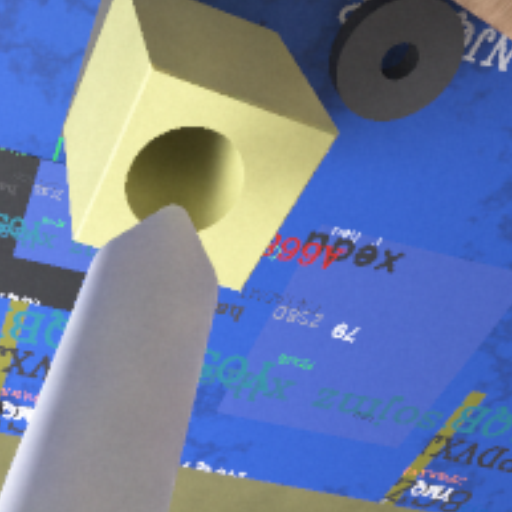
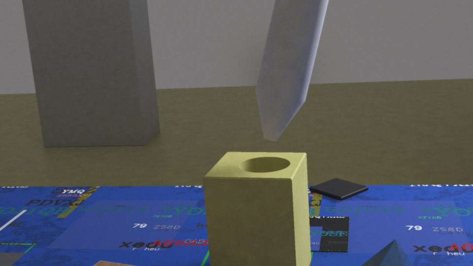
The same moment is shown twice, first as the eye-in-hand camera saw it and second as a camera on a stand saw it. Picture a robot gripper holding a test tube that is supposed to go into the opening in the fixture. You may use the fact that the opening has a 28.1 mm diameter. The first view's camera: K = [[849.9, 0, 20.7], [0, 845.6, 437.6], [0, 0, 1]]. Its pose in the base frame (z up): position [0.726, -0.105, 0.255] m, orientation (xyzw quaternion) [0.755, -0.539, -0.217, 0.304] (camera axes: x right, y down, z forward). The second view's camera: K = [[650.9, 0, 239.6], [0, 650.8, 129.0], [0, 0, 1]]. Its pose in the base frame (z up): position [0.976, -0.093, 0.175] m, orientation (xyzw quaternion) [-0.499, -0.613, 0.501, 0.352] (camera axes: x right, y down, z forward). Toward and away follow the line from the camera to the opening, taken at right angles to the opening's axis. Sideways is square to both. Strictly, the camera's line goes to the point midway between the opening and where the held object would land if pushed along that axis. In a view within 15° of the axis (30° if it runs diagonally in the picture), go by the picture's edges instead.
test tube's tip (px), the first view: (173, 217)
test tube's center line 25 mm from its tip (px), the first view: (152, 286)
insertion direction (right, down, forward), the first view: [0.00, -0.69, 0.72]
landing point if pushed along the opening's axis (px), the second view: (271, 162)
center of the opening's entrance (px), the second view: (264, 164)
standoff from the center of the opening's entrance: 13.3 mm
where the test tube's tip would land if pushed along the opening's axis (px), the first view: (166, 189)
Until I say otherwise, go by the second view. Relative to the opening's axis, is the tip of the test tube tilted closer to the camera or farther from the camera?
closer
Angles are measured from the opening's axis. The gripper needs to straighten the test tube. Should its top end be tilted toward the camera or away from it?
toward
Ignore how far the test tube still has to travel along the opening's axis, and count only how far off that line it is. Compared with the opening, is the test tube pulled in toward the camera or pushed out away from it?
Pushed out
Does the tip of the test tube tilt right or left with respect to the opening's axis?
left
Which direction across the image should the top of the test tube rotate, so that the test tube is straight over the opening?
Left
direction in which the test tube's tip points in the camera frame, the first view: [0.29, -0.74, 0.61]
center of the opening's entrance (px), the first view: (184, 183)
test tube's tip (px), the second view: (270, 139)
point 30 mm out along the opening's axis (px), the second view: (261, 110)
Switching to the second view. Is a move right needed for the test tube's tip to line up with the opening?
no
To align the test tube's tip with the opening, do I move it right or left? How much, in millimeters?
3.8 mm left
